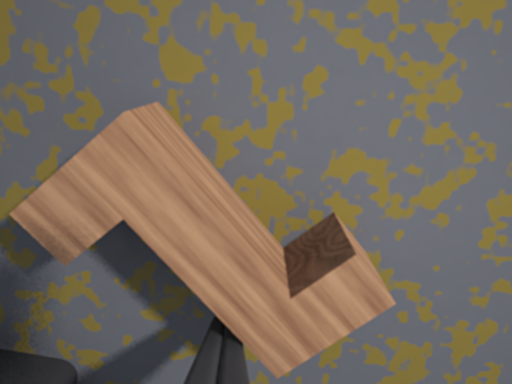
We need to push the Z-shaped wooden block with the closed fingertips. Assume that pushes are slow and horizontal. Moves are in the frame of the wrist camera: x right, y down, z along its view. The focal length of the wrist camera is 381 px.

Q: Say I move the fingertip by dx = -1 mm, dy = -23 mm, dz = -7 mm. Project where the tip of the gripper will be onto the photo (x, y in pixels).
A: (220, 244)

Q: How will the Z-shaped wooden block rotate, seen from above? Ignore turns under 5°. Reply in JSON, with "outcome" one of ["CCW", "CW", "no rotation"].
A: {"outcome": "CCW"}

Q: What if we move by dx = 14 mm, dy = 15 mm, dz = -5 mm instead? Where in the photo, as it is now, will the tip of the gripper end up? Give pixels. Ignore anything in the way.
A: (275, 378)

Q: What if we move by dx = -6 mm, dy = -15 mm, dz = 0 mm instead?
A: (205, 267)
